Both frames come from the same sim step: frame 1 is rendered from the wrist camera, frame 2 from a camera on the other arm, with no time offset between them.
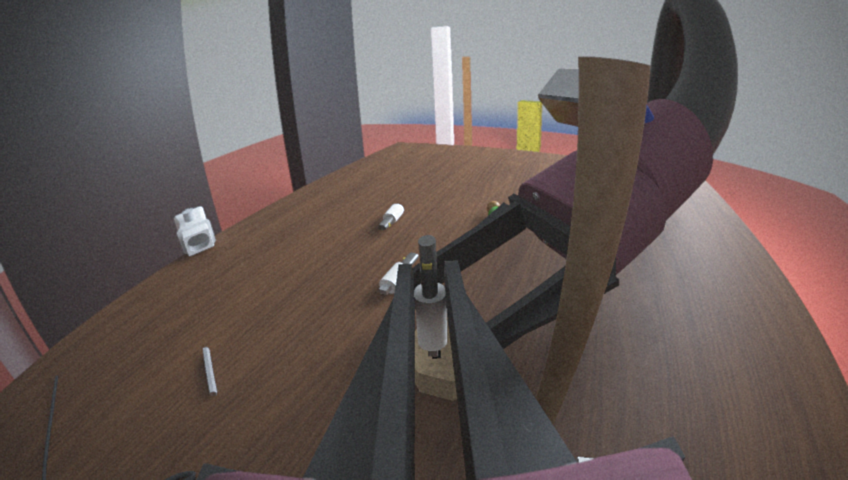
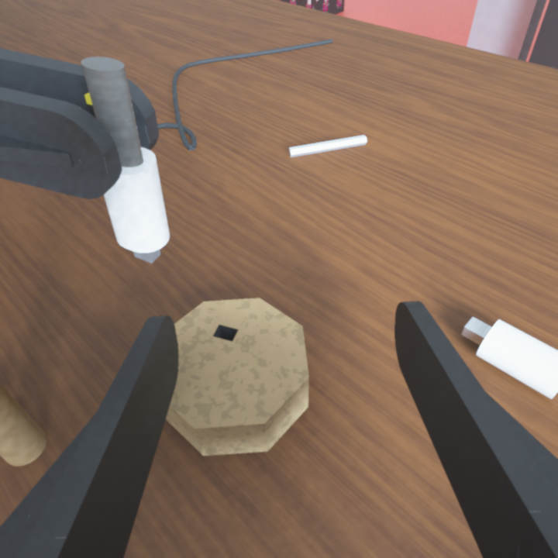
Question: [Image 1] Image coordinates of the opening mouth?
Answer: [436, 354]

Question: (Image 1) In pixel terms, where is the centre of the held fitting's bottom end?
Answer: [433, 352]

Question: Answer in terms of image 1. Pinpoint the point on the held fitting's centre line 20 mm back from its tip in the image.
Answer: [431, 312]

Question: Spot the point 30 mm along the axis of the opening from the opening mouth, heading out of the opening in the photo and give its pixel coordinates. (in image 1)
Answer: [434, 307]

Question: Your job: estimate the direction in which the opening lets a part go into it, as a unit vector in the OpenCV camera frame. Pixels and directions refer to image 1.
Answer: [0.05, 0.88, 0.47]

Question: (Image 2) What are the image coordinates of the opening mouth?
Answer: [225, 332]

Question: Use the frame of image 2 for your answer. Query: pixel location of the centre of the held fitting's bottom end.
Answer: [147, 256]

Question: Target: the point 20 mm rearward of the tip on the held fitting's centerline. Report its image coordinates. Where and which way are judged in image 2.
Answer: [133, 193]

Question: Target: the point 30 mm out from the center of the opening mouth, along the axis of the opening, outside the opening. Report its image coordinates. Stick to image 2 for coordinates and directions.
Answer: [211, 256]

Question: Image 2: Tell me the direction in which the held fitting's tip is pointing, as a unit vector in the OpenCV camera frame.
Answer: [-0.04, 0.69, 0.72]

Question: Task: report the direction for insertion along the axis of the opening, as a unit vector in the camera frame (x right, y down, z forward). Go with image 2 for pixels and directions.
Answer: [0.03, 0.70, 0.71]

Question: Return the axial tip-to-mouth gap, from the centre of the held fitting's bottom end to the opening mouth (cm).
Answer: 2.3

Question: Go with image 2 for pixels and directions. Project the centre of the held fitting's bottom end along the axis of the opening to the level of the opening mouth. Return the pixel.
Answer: [166, 312]

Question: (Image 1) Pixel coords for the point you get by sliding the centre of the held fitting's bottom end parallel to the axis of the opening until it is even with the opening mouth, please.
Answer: [435, 386]

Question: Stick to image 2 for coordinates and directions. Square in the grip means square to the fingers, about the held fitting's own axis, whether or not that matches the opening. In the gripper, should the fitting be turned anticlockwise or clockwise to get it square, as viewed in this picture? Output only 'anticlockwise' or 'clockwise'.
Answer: anticlockwise

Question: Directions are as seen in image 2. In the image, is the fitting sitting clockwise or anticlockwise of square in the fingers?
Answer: clockwise

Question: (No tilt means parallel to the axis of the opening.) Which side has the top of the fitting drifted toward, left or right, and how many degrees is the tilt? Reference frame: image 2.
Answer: Right, 3°

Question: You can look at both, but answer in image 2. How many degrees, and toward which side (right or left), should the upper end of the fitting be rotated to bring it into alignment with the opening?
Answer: 3° to the left

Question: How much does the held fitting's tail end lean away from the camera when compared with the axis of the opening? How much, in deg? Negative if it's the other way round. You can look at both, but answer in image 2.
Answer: -2

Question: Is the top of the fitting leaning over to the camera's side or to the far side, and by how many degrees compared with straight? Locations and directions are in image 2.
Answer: To the camera's side, 2 degrees.

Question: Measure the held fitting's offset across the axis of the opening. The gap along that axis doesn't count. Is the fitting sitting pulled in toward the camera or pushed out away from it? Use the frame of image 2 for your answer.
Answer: Pushed out away from the camera, 13 mm.

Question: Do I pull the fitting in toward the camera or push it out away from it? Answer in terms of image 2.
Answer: Pull it in toward the camera, 13 mm.

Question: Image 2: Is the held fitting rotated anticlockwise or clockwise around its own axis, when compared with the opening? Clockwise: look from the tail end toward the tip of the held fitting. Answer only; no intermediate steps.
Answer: Clockwise
